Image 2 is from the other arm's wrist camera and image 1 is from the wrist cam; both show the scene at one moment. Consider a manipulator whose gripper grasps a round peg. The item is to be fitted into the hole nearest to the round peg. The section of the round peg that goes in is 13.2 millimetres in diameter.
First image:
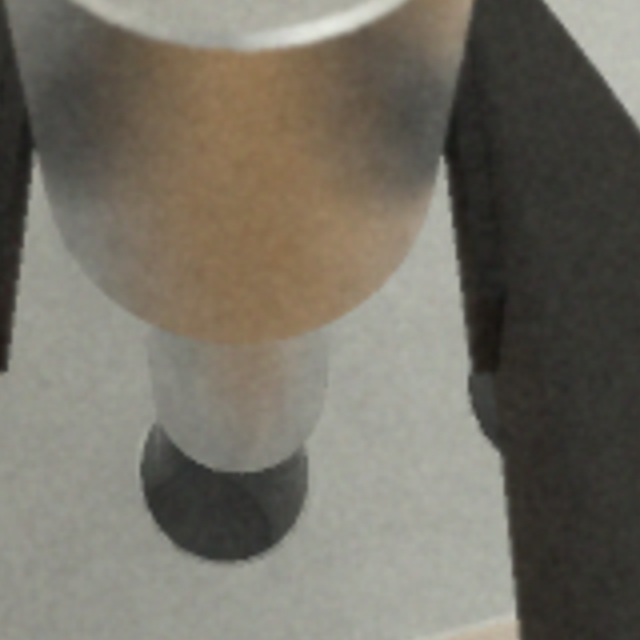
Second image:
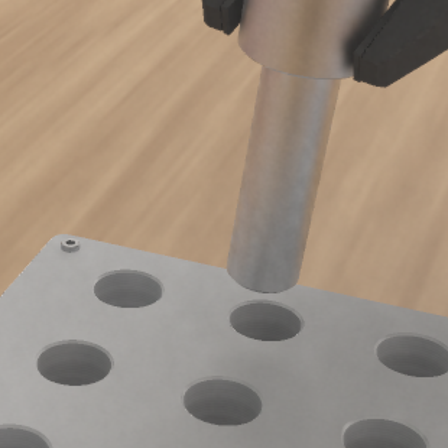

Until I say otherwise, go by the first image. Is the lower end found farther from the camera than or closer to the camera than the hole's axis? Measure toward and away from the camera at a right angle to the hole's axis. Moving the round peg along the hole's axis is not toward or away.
Farther

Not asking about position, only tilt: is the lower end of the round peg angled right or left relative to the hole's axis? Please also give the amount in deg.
Right, 5.0°
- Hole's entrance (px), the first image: [225, 468]
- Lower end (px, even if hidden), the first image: [239, 383]
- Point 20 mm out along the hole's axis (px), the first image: [249, 393]
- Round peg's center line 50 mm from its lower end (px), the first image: [239, 110]
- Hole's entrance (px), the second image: [265, 320]
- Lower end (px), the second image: [261, 275]
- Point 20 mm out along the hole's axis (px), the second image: [274, 227]
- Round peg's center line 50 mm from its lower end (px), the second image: [311, 22]
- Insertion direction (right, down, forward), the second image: [0.00, 0.88, 0.47]
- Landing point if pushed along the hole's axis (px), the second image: [256, 327]
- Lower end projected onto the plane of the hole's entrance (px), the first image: [226, 426]

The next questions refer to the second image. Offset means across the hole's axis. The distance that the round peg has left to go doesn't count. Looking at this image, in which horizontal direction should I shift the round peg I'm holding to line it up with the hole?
To the right.

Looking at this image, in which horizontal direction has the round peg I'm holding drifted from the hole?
To the left.
